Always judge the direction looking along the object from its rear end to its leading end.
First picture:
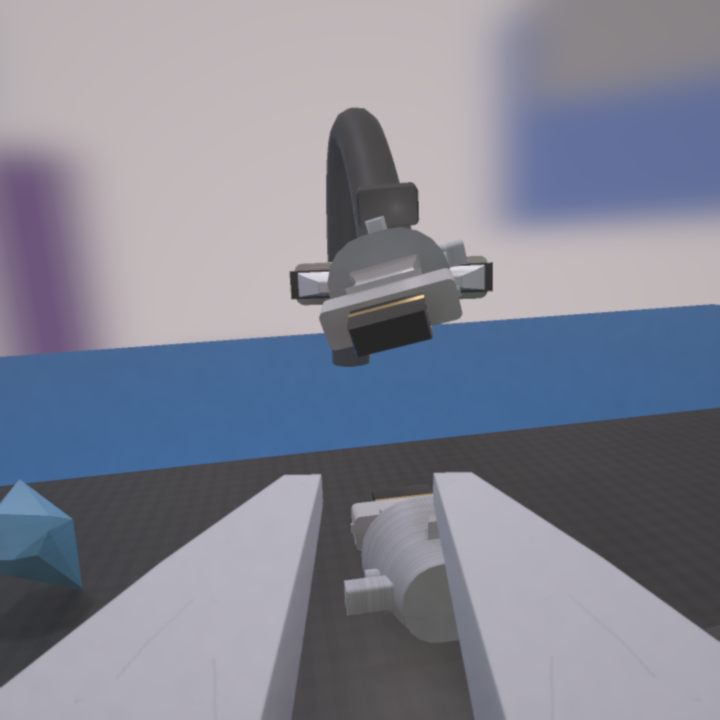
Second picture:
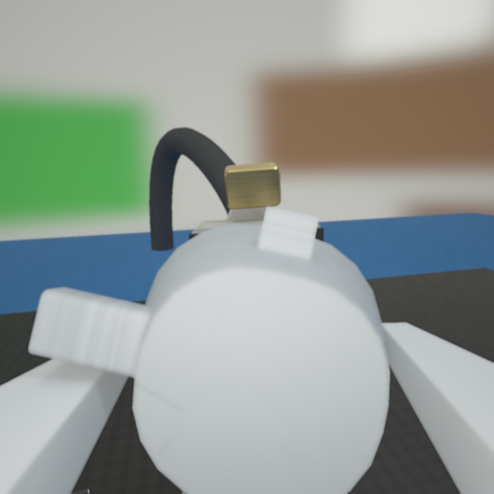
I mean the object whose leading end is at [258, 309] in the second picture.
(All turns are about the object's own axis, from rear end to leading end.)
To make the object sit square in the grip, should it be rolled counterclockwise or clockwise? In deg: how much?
counterclockwise, 13°
